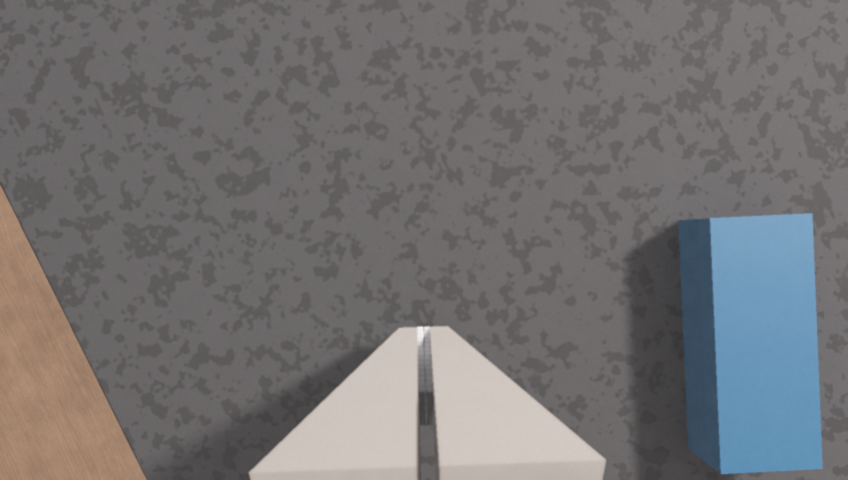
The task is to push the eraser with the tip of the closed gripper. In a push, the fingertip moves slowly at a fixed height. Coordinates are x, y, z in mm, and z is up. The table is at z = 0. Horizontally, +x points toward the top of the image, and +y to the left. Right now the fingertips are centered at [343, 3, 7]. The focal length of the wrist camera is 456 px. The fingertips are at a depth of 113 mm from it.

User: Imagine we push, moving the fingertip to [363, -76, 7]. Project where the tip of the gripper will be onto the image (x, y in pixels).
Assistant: [740, 259]

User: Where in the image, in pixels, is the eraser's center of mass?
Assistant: [746, 337]

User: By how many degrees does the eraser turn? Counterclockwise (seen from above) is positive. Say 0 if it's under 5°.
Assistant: -32
